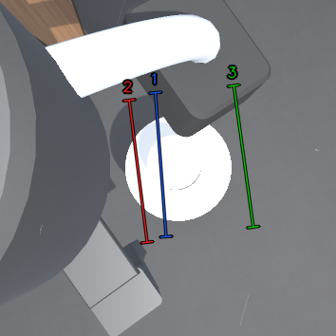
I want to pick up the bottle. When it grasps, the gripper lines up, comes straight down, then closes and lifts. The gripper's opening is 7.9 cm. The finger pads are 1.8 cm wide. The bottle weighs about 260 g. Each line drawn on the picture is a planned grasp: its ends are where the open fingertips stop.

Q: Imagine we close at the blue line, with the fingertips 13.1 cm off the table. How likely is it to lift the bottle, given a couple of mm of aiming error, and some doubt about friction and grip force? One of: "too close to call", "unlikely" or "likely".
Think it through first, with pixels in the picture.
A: Open fingertips: [155, 92] and [166, 236]
Way in: clear.
The fingers overlap it by 1.9 cm from their tips.
Width at the pads: 2.7 cm
Once gripped, the pads press on it about 5° from head-on.
Weight: about 260 g
Center of mass: [181, 171], 0.8 cm horizontally from the middle of where it's gripped
The pads can hold that.
Answer: likely
